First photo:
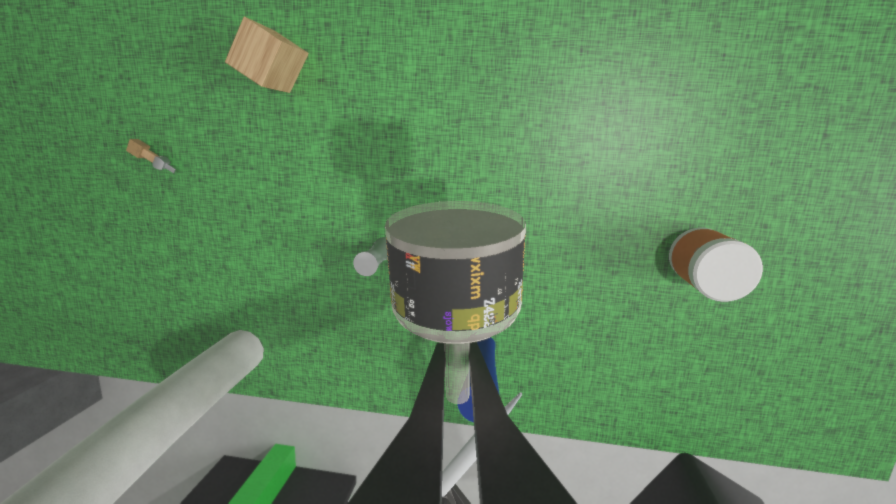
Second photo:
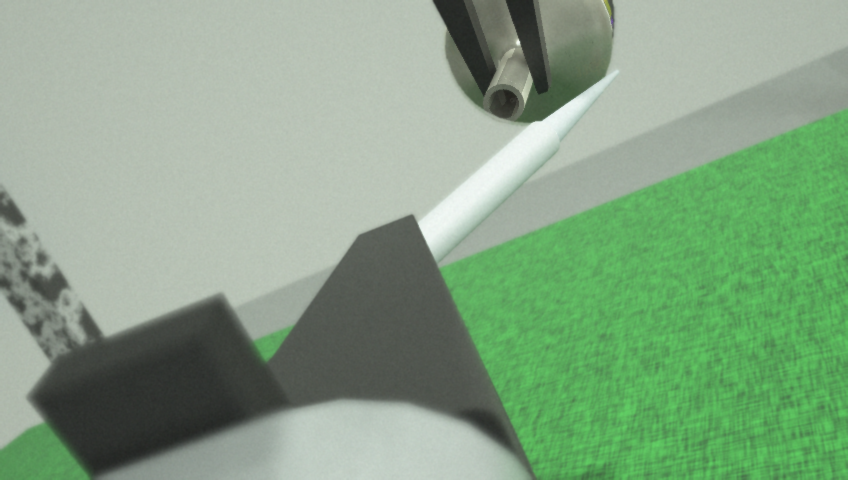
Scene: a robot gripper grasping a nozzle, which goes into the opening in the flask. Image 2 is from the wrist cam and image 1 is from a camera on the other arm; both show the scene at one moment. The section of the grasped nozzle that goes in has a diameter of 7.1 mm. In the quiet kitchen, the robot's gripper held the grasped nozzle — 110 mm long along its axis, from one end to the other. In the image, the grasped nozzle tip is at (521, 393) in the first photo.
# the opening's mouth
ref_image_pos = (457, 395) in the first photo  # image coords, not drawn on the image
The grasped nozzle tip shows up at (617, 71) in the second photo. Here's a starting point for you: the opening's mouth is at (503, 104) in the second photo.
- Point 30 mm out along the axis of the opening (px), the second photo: (486, 147)
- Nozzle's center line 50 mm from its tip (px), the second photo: (502, 175)
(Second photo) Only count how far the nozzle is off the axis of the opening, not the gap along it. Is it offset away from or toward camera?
Toward
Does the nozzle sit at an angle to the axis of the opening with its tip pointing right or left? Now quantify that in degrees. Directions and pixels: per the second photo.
Right, 25°
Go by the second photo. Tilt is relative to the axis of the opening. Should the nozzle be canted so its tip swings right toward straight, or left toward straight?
Left
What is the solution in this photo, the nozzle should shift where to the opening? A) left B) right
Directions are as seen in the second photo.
A
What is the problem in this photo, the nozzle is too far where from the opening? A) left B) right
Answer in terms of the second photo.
B
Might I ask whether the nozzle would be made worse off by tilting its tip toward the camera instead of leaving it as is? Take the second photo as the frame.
Yes
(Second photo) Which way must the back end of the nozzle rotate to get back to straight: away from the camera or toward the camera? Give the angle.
Toward the camera, 19°
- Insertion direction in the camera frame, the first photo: [-0.02, -0.93, -0.38]
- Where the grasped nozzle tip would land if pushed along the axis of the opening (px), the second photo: (617, 71)
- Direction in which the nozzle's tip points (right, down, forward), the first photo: [0.50, -0.79, -0.35]
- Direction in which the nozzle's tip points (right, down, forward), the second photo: [0.64, -0.58, 0.50]
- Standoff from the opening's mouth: 0.5 mm
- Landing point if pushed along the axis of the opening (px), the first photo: (521, 392)
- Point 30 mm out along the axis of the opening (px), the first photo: (458, 440)
